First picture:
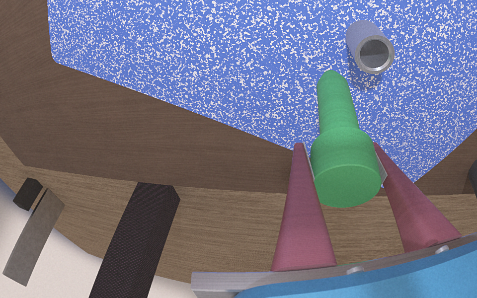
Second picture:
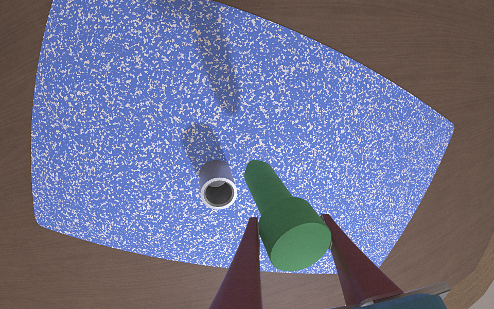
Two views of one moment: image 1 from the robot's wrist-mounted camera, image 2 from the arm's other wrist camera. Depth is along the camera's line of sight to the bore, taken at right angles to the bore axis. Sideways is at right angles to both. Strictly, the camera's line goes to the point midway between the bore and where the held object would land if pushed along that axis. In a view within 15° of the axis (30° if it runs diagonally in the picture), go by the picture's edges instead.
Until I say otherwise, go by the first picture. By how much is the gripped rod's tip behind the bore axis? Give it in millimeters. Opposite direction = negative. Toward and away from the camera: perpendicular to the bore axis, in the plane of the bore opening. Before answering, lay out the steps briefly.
The first picture: leading end at (330, 77), bore at (375, 55)
The second picture: leading end at (254, 167), bore at (218, 194)
Let g be the gap along the axis, d the offset away from the first picture's camera, and s the offset to the right in the first picture
s ≈ -36.4 mm
In the first picture it looks -3.3 mm out along the axis: 0.49 g + 0.85 d + 0.17 s = -3.3
In the second picture it looks -15.2 mm out along the axis: 0.51 g - 0.74 d + 0.43 s = -15.2
Solving: g = 3.2 mm, d = 1.6 mm
=> 1.6

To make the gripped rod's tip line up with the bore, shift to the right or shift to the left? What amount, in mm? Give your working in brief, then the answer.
Leading end at (330, 77), bore at (375, 55)
Gap along the axis ≈ 3.0 mm
Pushed straight in, it lands at (330, 75)
Its miss has a component of 49.5 px to the left
Scale that way ≈ 1.36 px/mm
Offset = 49.5 / 1.36 = 36.4 mm
=> right, 36.4 mm

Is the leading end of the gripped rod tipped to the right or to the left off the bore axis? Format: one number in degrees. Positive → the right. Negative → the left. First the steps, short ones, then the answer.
Leading end at (330, 77)
50 mm back along its center line: (338, 122)
If it were straight, that would be at (340, 122)
The difference has a component of 1.7 px to the left
At about 1.75 px/mm, that's 1.7 / 1.75 = 1.0 mm
Its tail end leans asin(1.0 / 50) = 1° that way, so its leading end points to the right
=> 1
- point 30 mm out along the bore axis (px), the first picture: (388, 76)
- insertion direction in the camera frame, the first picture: [0.18, -0.72, 0.67]
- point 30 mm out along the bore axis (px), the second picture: (223, 215)
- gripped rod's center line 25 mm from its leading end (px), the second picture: (263, 182)
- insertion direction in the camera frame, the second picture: [-0.19, -0.37, 0.91]
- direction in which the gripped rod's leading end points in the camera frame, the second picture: [-0.22, -0.37, 0.90]
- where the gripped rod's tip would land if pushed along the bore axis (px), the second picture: (253, 165)

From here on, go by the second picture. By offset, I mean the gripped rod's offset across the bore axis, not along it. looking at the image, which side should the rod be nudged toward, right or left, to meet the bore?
left

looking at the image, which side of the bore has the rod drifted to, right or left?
right
